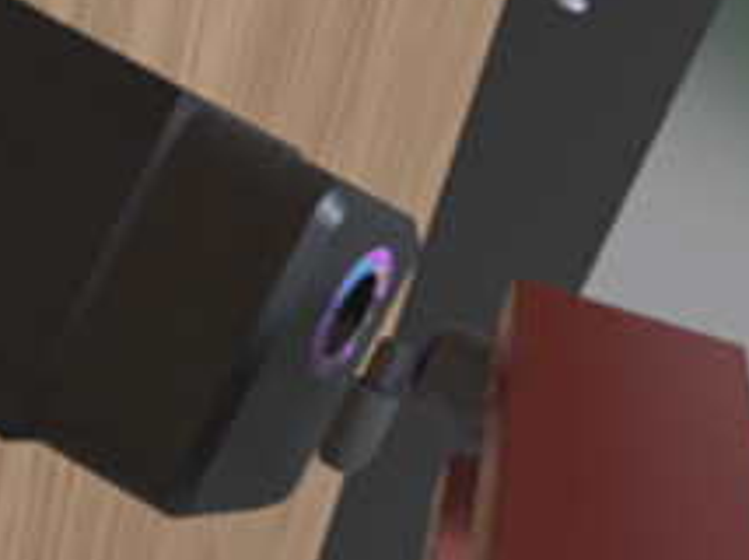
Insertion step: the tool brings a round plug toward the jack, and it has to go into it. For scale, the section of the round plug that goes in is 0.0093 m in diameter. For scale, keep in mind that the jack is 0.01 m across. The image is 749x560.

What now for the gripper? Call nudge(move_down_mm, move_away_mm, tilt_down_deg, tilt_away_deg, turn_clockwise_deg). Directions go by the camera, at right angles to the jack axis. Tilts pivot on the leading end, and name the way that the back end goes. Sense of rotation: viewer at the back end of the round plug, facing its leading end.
nudge(-0.1, 0.1, 0, 0, 0)

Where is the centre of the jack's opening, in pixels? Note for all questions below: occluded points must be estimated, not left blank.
[350, 313]

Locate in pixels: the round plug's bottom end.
[427, 357]

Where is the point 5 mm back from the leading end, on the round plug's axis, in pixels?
[470, 381]

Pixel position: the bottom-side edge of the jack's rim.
[326, 356]

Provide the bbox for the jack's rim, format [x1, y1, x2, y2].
[323, 269, 377, 357]

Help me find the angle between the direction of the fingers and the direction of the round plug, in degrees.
68

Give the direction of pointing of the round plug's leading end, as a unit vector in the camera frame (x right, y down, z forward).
[-0.86, -0.48, 0.14]

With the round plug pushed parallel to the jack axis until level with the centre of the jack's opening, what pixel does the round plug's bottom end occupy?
[349, 314]
